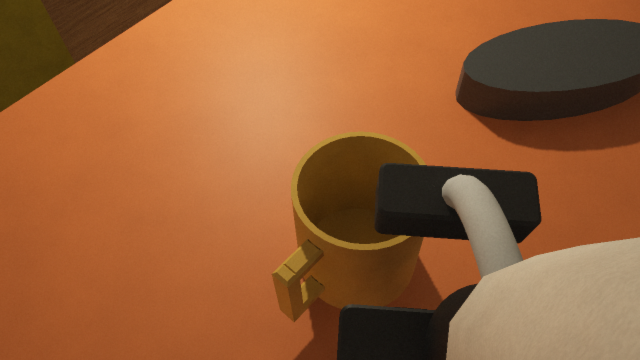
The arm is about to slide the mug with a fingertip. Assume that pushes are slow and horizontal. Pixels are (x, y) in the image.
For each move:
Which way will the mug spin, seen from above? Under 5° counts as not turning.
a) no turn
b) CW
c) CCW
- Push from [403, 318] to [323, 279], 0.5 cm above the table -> b
